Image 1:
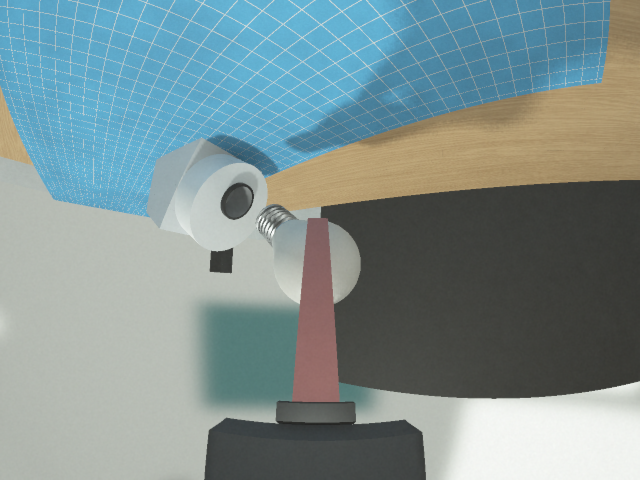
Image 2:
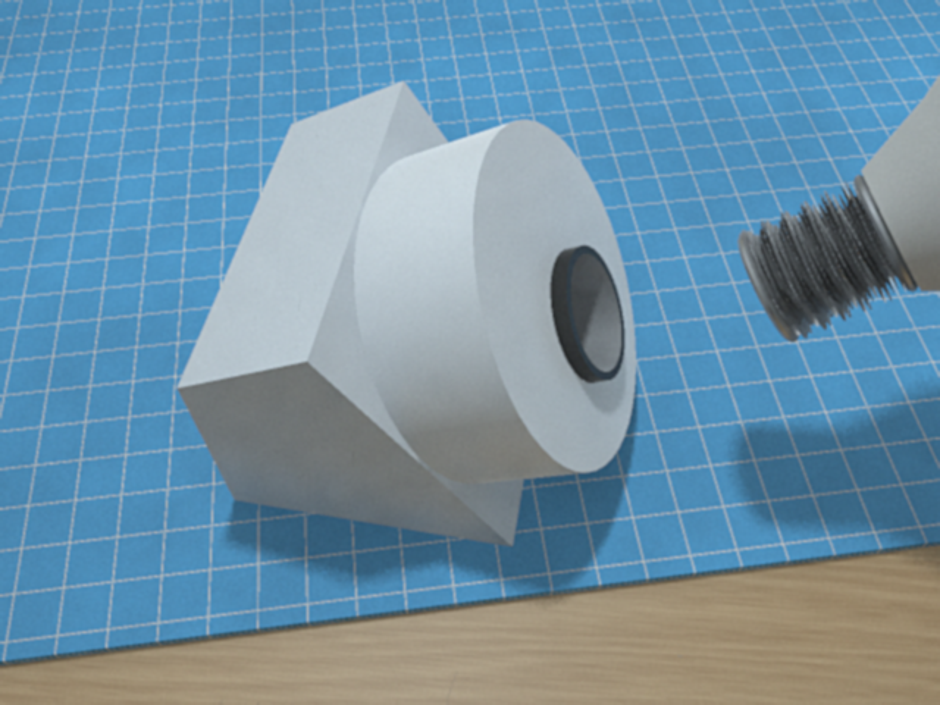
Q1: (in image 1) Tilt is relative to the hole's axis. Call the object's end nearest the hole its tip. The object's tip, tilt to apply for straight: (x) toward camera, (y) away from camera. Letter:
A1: x
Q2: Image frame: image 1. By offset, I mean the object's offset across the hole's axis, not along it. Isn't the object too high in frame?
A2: Yes
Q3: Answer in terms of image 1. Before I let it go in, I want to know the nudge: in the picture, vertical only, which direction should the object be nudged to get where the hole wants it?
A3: Down
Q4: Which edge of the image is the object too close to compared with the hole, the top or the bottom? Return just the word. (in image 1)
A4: top
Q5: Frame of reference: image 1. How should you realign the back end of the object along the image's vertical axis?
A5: Tilt it up
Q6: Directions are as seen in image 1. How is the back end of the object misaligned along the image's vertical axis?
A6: Tilted down
